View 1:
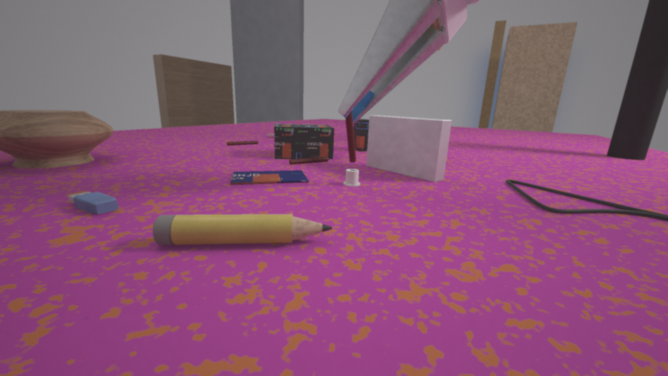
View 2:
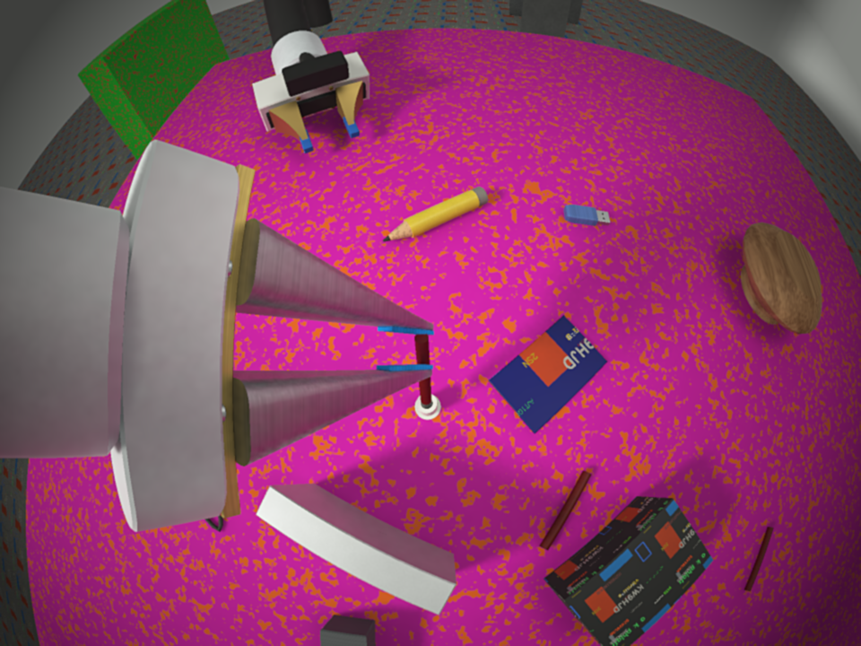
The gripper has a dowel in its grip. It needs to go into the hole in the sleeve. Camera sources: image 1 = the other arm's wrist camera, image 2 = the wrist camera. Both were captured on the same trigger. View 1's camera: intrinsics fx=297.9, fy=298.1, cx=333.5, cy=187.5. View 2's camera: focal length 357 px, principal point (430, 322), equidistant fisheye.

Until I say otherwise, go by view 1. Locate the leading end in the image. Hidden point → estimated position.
(352, 160)
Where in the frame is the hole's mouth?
(352, 170)
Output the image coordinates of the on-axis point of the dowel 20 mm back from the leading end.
(351, 141)
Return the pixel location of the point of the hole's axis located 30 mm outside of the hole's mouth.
(354, 138)
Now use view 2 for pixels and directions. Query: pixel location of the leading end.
(426, 400)
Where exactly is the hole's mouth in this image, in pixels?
(426, 403)
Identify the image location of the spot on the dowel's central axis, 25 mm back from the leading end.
(424, 374)
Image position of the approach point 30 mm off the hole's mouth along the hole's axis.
(423, 392)
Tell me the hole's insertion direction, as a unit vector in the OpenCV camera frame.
[0.04, 0.40, 0.92]
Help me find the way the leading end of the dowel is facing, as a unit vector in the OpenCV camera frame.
[0.03, 0.68, 0.73]
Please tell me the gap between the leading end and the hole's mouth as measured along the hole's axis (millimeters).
9.0
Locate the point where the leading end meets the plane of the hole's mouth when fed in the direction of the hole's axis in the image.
(426, 402)
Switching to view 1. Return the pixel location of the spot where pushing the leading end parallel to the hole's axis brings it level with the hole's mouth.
(352, 170)
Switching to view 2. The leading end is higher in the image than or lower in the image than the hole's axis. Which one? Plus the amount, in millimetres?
0.1 mm higher
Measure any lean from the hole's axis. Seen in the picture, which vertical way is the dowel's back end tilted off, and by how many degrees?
Up, 20°
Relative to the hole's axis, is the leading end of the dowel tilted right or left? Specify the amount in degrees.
0 deg
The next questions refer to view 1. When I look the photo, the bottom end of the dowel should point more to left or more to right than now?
left
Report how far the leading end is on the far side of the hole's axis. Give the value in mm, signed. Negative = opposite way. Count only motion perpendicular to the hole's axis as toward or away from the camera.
0.0
